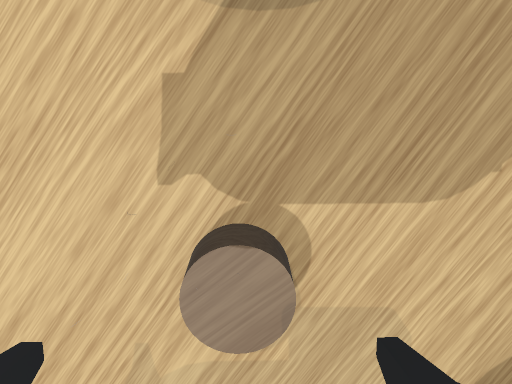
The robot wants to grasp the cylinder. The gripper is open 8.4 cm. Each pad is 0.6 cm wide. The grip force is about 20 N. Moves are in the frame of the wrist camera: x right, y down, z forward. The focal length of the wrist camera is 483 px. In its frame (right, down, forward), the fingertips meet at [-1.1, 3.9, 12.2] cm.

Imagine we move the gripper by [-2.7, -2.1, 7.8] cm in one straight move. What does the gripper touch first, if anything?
The cylinder
